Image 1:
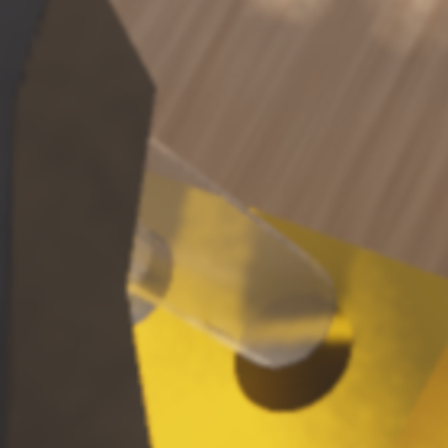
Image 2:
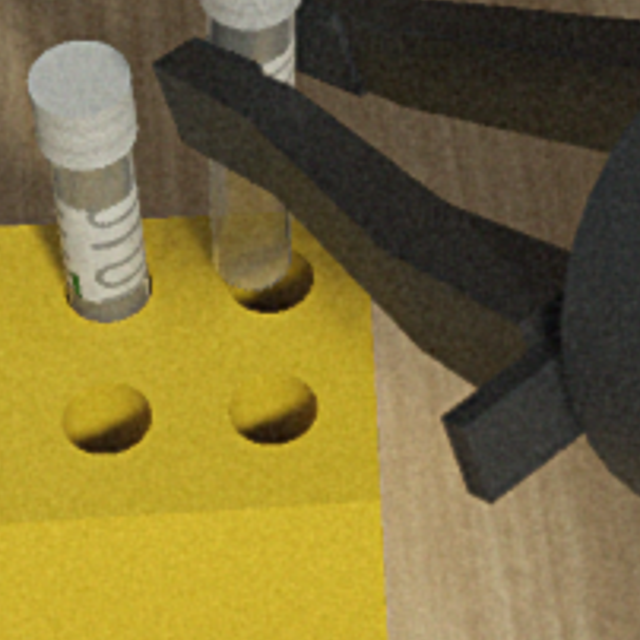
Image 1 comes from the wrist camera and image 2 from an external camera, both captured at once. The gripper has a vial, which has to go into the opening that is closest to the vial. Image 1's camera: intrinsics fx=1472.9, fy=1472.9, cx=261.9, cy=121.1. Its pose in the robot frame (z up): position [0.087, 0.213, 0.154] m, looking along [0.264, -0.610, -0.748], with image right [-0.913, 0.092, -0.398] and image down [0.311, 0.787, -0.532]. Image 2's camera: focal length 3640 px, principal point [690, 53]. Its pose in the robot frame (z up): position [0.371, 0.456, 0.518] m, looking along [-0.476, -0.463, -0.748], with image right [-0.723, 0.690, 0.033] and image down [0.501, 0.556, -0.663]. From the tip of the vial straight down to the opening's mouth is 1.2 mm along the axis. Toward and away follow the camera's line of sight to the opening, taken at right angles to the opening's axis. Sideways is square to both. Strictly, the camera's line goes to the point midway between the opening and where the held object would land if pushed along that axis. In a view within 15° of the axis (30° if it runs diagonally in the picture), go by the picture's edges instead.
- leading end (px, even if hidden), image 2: [252, 258]
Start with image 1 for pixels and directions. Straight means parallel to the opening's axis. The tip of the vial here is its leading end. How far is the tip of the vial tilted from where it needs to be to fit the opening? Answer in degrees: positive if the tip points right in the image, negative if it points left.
+7.6°
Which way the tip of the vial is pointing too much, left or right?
It points too much to the right.
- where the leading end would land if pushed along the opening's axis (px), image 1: [288, 314]
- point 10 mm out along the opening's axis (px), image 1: [258, 315]
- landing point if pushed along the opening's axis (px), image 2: [252, 262]
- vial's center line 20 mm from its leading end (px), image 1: [207, 259]
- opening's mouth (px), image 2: [270, 279]
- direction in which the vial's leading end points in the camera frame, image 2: [-0.10, 0.54, 0.84]
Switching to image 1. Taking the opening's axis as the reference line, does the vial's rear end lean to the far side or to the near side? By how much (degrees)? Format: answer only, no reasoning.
6.1° to the near side
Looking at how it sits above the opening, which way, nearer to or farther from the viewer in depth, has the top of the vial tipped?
Toward the viewer
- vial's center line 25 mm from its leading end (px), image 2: [251, 186]
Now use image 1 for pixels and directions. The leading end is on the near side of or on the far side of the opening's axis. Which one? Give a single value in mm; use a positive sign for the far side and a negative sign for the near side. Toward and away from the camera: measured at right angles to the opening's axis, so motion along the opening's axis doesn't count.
4.3
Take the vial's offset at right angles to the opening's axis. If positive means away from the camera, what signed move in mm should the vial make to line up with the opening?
-4.3 mm
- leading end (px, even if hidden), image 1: [284, 310]
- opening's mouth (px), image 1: [292, 352]
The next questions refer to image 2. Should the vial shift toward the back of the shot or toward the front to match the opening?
Toward the front
